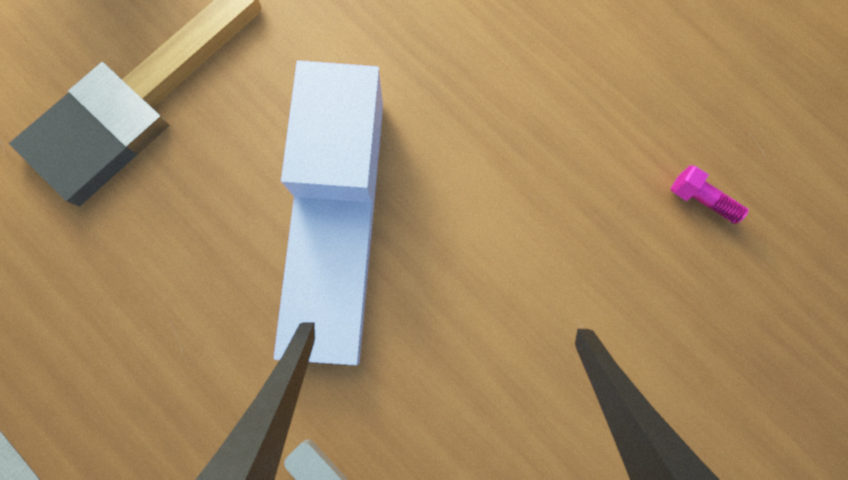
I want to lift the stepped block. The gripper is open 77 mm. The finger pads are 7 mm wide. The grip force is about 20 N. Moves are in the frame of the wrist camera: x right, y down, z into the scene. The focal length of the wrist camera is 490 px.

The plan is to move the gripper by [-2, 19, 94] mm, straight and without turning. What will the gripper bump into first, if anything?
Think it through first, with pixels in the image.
Path of the gripper's tip: [446, 332] to [432, 335]
Height above the table: 139 mm to 43 mm
Nothing is in the way.
Answer: Nothing

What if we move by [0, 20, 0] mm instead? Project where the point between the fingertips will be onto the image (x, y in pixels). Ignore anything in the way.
[446, 401]

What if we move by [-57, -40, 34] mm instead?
[286, 204]

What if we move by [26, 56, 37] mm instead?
[512, 464]

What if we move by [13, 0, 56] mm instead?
[471, 306]
